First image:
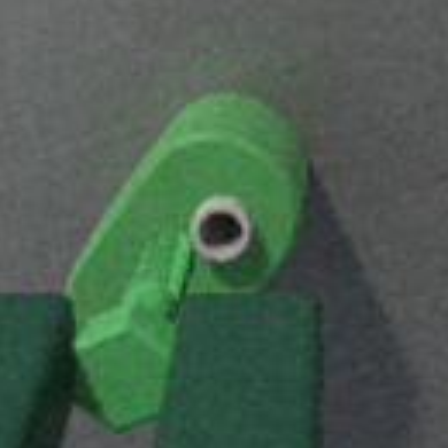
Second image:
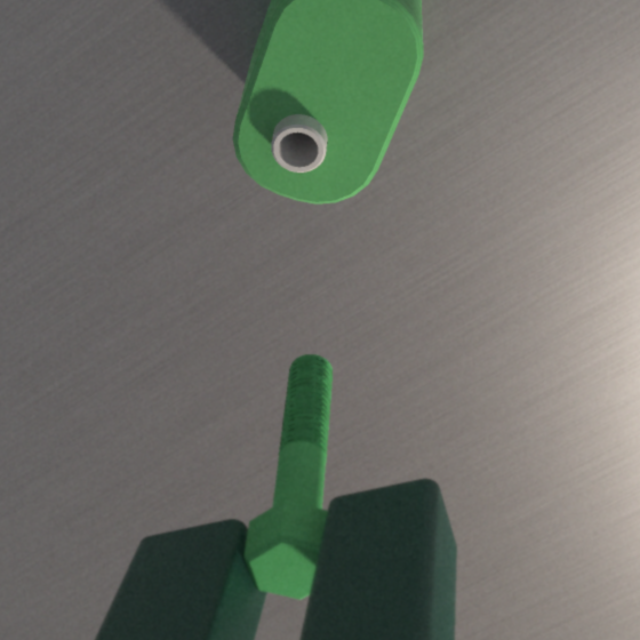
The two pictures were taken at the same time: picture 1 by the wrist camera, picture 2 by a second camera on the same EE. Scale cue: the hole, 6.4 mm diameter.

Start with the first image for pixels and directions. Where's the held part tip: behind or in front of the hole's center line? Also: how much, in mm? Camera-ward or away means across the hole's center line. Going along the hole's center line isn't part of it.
in front, 10 mm
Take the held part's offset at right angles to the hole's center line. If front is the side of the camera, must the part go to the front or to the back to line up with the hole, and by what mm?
To the back, 10 mm.
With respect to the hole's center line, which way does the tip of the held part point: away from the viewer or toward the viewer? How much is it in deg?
0°
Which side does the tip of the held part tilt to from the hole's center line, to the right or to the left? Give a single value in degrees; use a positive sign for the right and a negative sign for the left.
0
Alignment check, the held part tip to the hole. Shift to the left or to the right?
right
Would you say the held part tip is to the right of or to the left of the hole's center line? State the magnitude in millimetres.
left, 5 mm
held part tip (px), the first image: (171, 253)
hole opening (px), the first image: (220, 232)
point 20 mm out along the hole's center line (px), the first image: (206, 279)
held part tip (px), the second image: (311, 369)
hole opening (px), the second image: (298, 149)
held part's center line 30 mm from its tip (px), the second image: (294, 536)
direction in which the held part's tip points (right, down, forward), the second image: [-0.05, -0.56, 0.83]
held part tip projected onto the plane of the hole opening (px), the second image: (328, 205)
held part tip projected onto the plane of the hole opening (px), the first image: (209, 157)
